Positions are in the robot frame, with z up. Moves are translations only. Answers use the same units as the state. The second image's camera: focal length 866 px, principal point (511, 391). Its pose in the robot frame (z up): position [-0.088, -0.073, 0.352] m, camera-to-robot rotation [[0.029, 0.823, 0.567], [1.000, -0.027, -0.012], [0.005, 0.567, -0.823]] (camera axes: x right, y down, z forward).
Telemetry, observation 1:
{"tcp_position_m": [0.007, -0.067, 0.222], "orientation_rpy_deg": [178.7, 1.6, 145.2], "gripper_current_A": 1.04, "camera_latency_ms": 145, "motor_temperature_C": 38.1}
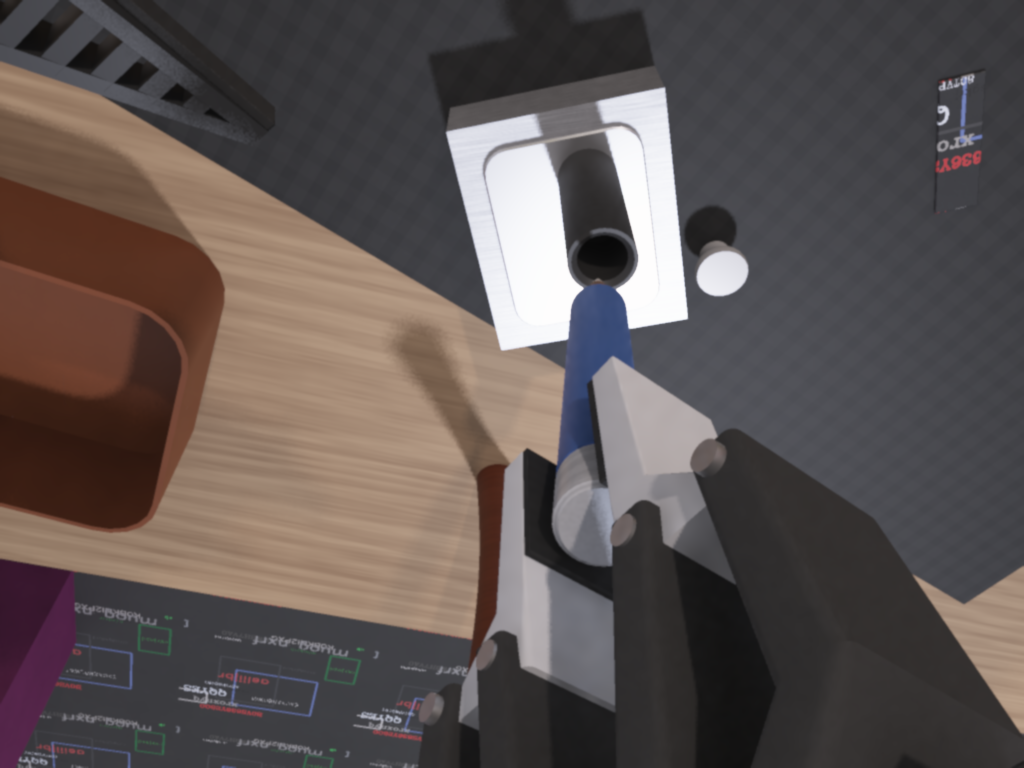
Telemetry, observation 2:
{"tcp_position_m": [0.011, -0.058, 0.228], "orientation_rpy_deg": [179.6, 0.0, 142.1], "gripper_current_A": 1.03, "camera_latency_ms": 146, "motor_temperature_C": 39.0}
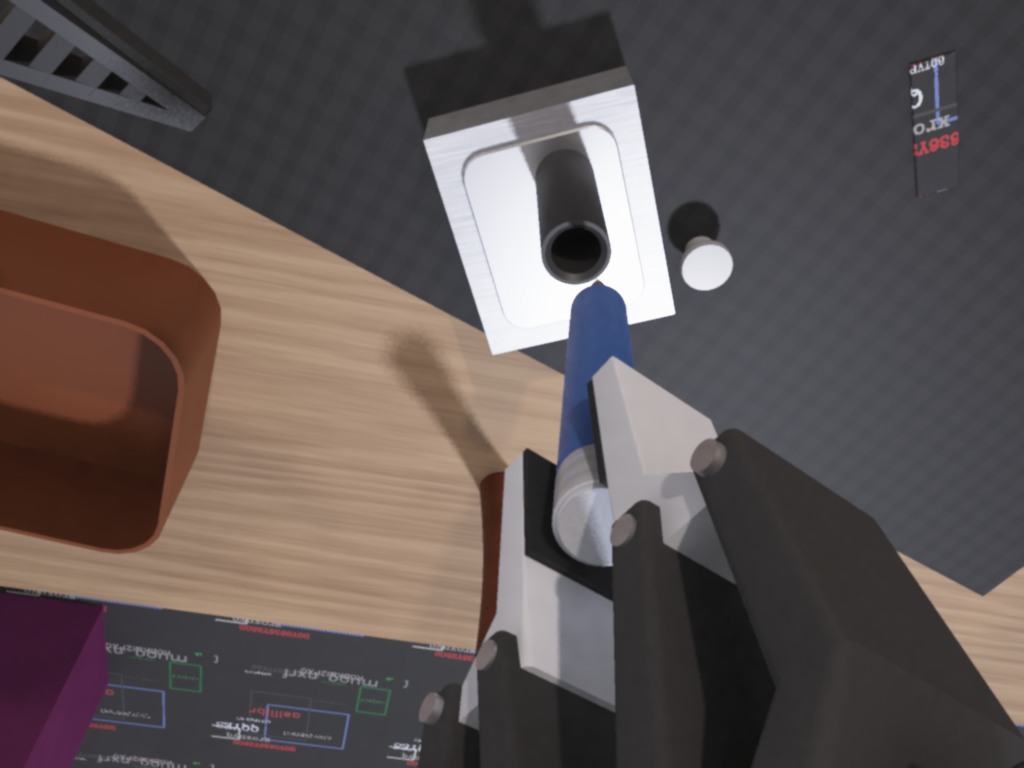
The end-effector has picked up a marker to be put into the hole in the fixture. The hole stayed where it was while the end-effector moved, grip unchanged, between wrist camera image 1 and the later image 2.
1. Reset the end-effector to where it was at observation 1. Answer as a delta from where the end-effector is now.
[-0.004, -0.009, -0.006]
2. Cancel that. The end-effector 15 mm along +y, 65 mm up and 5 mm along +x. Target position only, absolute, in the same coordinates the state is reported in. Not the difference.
[0.016, -0.043, 0.293]
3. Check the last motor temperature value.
39.0 C
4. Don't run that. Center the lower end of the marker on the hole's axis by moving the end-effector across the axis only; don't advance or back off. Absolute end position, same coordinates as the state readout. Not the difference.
[0.006, -0.064, 0.228]
